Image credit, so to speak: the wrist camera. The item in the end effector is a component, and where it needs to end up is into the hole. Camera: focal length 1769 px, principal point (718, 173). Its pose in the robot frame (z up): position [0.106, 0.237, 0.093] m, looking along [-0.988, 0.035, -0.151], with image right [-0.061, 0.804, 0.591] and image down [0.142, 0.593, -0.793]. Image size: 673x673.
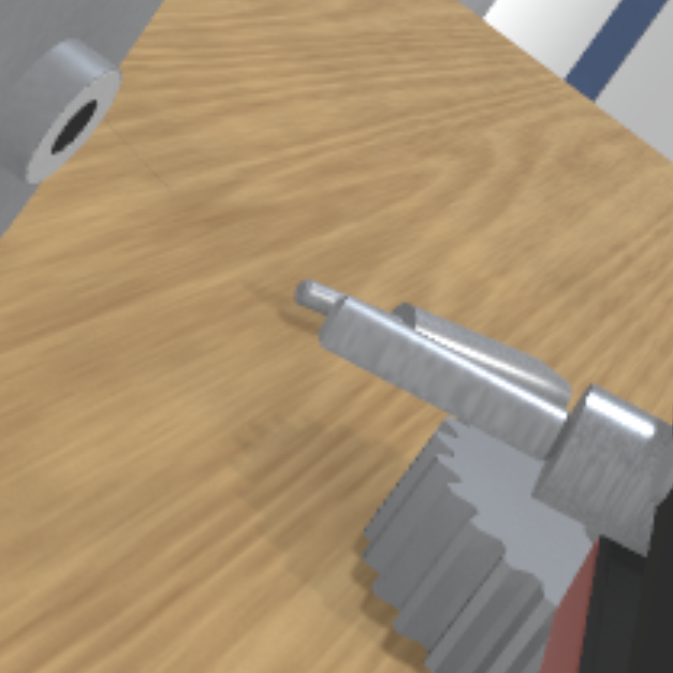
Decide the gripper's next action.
Swing the component's rear end 8° down in the image, pivoting on its tip. Then slide it straight in.
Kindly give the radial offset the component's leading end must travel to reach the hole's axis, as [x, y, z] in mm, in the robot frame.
[0.3, 0.0, 0.5]
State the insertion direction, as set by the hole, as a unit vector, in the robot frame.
[0.01, -1.00, 0.00]
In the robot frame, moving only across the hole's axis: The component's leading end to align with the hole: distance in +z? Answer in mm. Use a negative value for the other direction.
1
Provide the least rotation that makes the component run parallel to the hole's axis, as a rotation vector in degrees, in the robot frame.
[-7, 0, -4]
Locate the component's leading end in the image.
(327, 316)
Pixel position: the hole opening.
(74, 127)
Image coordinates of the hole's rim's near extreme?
(66, 121)
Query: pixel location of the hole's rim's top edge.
(95, 100)
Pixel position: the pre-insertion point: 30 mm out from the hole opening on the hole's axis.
(438, 389)
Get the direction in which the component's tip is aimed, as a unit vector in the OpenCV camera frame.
[-0.87, -0.48, -0.09]
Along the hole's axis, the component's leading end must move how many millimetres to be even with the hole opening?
21 mm
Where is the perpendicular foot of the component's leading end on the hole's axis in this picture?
(330, 311)
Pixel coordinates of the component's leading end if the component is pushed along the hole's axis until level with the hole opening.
(72, 132)
